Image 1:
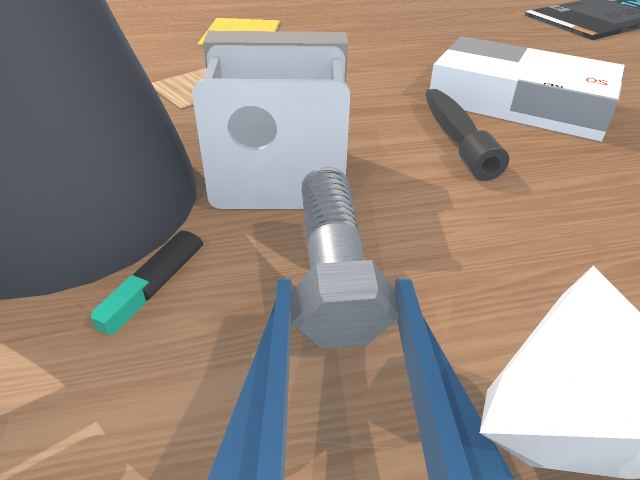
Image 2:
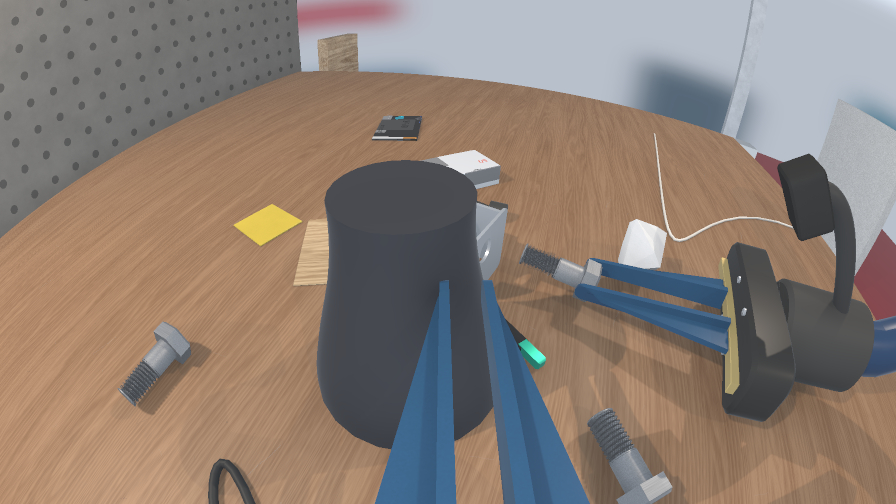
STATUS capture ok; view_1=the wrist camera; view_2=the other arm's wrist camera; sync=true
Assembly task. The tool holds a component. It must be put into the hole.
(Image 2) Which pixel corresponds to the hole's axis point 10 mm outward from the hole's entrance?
x=499, y=256

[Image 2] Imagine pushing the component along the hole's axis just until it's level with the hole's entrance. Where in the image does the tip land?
x=498, y=244

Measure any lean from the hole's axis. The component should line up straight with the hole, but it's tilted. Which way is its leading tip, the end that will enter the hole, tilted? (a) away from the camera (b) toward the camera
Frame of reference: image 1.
b

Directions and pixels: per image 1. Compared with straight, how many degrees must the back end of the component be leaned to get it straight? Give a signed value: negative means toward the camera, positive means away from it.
-7°

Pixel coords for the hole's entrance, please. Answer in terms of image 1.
x=252, y=128

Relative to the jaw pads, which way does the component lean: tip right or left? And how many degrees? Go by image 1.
left, 5°

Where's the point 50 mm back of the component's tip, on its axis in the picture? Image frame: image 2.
x=588, y=281

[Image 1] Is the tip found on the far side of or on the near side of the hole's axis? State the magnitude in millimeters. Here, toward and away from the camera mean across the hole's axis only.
far side, 8.4 mm

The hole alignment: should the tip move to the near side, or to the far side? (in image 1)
near side

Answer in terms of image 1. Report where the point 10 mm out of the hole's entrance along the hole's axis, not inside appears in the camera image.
x=249, y=143

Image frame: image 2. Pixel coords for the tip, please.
x=522, y=253

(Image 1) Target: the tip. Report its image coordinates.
x=324, y=184

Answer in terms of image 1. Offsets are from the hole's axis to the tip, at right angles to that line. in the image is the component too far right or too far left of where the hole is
too far right

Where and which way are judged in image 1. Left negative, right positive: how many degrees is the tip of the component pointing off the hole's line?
-5°

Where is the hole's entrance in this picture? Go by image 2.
x=485, y=250

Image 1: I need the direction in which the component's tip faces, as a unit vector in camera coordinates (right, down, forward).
[-0.10, -0.74, 0.67]

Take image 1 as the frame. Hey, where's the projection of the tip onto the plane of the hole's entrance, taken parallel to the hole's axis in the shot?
x=323, y=155

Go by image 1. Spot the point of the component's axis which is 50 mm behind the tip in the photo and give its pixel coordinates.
x=344, y=309

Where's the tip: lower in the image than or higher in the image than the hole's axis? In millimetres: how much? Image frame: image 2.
higher, 7.0 mm
